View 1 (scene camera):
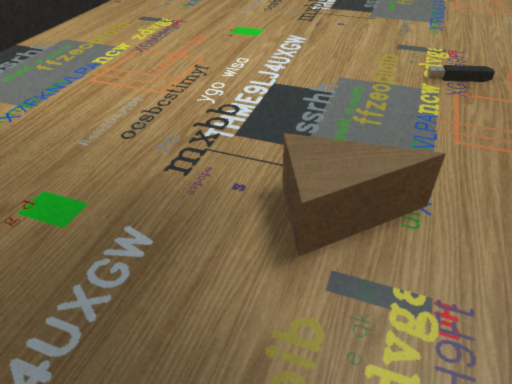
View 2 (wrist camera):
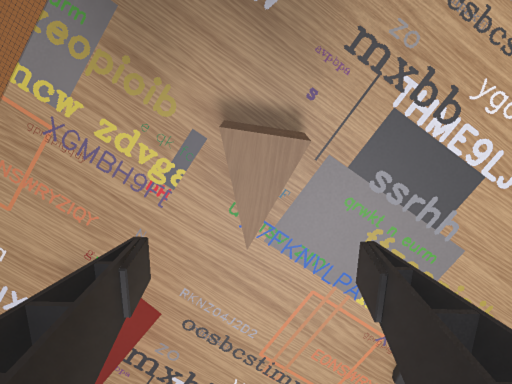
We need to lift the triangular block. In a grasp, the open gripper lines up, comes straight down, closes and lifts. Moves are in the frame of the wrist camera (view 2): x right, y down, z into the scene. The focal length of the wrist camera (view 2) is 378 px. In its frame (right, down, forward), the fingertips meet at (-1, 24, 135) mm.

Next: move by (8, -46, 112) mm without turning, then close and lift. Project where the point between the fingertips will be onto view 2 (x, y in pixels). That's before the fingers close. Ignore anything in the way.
(267, 159)

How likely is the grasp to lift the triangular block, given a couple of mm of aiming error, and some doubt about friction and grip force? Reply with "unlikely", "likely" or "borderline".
likely
